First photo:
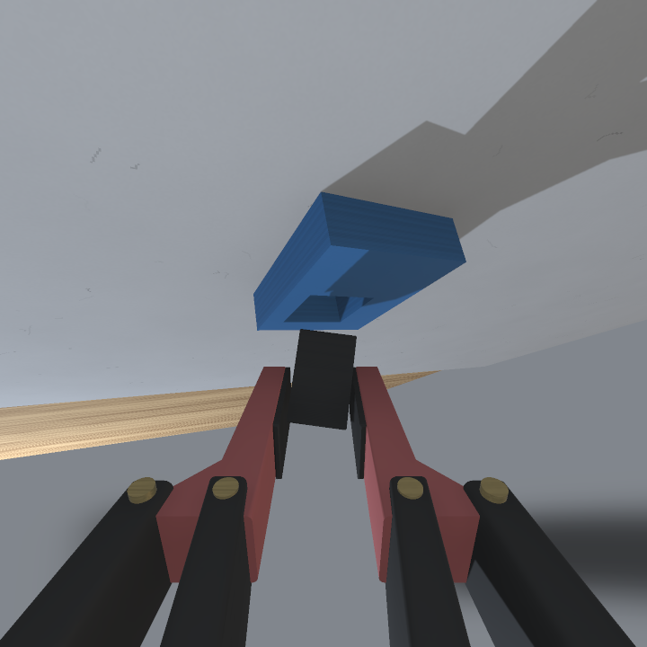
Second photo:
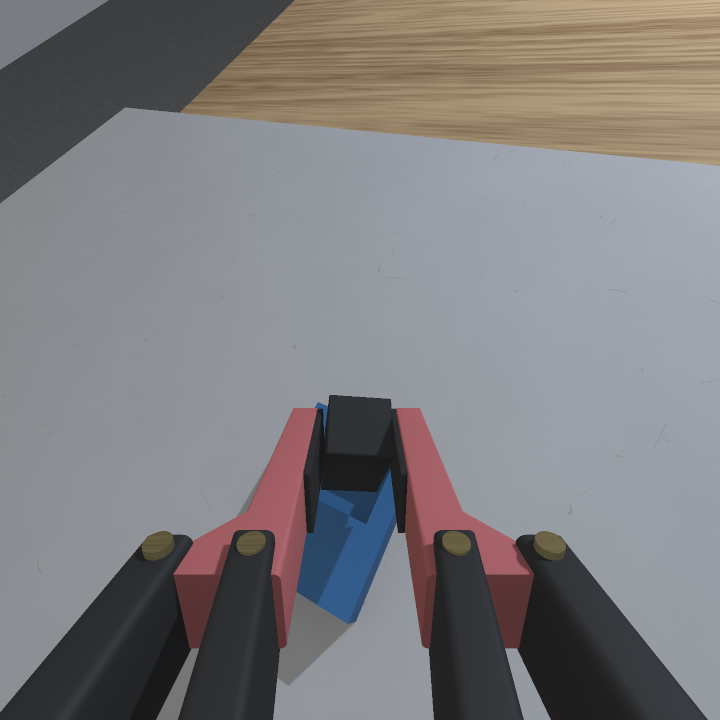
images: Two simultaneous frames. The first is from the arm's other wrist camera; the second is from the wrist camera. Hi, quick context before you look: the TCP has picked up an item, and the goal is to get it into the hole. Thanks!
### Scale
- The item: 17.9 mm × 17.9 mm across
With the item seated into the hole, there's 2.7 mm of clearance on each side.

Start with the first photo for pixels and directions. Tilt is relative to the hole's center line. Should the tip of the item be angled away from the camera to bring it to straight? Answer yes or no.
yes
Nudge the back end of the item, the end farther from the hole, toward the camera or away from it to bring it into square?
Toward the camera
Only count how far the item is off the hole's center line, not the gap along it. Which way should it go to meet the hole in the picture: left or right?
Right
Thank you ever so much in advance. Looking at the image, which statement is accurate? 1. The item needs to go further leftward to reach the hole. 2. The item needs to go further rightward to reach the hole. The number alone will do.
2
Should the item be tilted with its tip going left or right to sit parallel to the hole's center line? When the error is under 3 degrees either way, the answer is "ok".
Left
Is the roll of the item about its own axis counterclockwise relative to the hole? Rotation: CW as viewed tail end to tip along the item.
Yes
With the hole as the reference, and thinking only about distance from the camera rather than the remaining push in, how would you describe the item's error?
Further from the camera than the target
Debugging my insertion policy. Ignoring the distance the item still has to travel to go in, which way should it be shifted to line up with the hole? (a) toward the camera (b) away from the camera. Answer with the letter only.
a
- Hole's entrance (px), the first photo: (327, 310)
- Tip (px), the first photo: (328, 337)
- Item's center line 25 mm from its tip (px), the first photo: (318, 413)
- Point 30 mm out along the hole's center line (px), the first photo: (342, 398)
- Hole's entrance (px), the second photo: (350, 476)
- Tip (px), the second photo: (349, 464)
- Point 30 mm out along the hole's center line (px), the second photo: (332, 448)
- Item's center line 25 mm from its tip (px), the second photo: (359, 430)
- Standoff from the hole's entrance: 9.0 mm
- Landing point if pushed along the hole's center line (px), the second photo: (354, 471)
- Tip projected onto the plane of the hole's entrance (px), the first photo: (323, 312)
